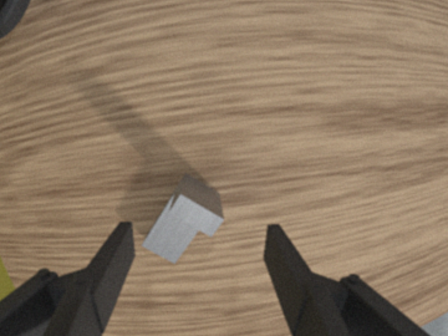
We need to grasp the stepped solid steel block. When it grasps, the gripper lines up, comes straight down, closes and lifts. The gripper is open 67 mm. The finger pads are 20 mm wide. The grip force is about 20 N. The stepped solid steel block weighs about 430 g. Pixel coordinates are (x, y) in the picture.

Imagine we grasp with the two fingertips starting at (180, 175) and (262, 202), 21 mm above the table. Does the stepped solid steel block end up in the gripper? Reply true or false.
false
